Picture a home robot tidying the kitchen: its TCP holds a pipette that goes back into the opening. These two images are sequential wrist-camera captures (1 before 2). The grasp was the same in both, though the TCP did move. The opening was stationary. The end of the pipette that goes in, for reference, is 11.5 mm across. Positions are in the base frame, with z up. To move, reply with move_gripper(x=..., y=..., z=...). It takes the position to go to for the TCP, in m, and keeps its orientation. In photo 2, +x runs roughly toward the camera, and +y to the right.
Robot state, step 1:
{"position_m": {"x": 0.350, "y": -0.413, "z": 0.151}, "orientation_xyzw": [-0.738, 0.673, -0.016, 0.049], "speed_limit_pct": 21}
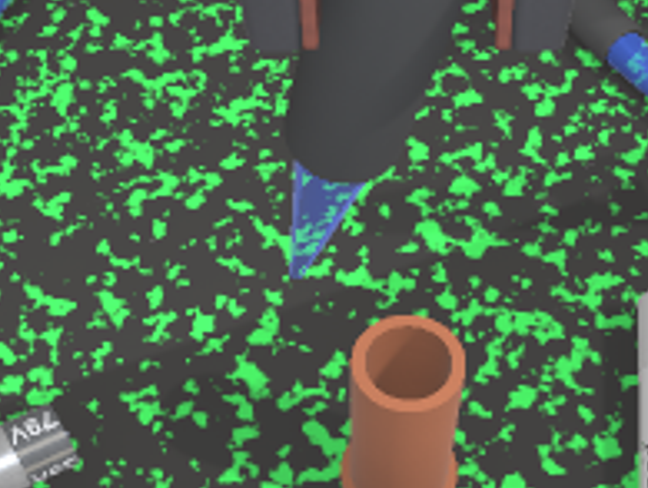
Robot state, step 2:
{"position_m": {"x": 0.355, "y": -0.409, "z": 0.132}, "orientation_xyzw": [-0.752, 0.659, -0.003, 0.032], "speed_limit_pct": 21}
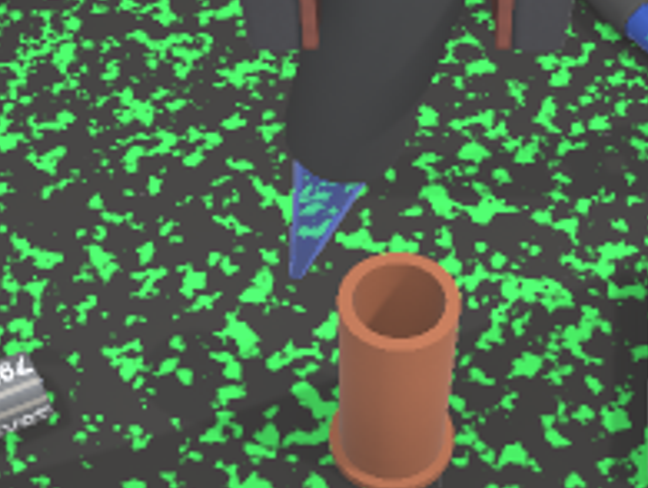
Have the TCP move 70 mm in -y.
move_gripper(x=0.355, y=-0.479, z=0.132)
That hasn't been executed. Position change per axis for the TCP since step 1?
{"x": 0.005, "y": 0.004, "z": -0.019}
